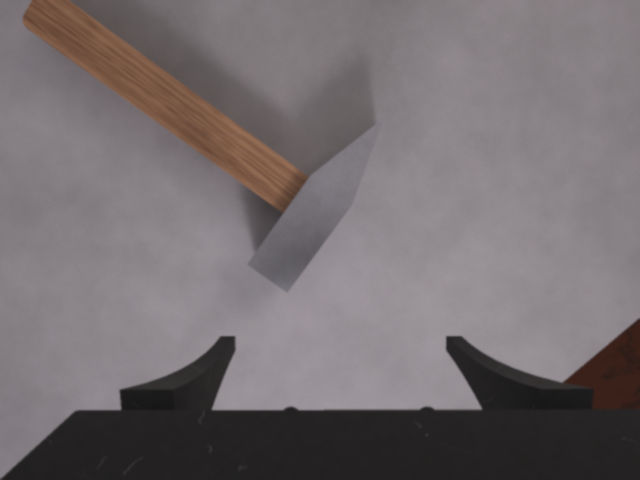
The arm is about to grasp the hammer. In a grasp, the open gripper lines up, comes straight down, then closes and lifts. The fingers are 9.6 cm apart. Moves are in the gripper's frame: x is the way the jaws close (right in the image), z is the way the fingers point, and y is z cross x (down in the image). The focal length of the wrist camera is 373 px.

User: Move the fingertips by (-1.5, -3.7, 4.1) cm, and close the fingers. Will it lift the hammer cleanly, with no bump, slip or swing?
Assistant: No

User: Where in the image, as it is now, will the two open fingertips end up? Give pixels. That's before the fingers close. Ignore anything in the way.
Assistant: (222, 247) and (396, 247)

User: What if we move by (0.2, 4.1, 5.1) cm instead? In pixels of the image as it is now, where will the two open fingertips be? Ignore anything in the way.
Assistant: (260, 372) and (418, 372)

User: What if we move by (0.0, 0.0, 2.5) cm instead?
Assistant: (246, 323) and (429, 322)

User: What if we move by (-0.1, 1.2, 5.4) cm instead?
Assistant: (255, 324) and (413, 324)
